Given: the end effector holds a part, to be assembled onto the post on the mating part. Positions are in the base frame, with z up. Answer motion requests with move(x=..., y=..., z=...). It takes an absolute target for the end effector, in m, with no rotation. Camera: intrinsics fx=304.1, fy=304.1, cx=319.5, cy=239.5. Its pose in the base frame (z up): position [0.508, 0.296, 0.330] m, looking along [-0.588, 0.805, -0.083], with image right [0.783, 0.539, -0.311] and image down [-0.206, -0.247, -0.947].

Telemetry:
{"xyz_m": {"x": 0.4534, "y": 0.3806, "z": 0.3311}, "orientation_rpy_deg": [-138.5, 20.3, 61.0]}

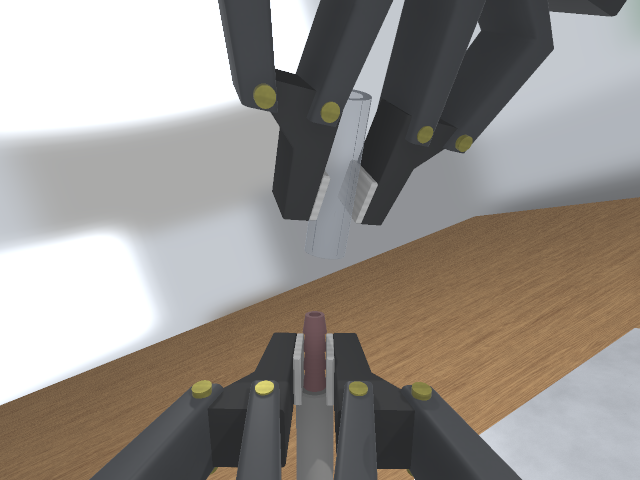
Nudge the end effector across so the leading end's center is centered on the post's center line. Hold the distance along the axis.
move(x=0.4522, y=0.3769, z=0.3320)
